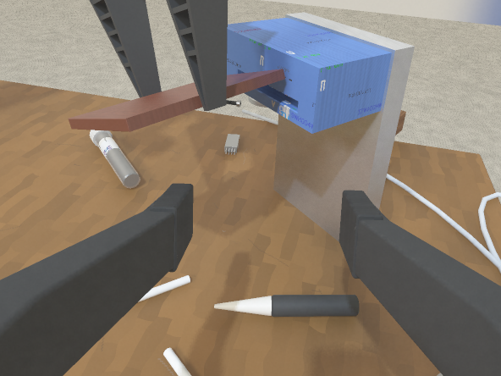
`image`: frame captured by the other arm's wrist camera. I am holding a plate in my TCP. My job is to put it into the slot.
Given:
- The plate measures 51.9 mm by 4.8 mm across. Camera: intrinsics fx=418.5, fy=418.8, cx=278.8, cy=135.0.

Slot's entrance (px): (264, 89)
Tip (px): (247, 77)
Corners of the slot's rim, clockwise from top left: (236, 69), (297, 101), (296, 112), (236, 78)
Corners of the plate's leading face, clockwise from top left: (215, 76), (283, 68), (285, 78), (217, 84)
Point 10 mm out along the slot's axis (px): (248, 92)
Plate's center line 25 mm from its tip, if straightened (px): (205, 86)
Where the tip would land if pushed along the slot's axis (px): (258, 75)
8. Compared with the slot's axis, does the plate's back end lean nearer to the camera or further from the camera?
Nearer
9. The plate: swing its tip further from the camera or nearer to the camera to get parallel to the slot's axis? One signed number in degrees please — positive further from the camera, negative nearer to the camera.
-9
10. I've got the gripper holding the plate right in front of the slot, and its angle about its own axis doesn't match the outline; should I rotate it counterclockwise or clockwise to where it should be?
Rotate it 20° clockwise.
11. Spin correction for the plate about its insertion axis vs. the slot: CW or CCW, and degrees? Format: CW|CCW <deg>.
CW 20
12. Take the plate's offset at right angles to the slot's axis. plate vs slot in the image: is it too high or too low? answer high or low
high
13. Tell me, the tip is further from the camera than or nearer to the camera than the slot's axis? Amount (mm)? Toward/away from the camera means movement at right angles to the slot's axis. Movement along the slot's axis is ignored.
3.0 mm further
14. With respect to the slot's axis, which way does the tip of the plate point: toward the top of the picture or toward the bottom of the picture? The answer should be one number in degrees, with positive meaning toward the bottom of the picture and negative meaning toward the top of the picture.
-4
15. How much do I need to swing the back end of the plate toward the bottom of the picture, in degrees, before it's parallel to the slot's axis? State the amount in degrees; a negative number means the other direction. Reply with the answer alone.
-4
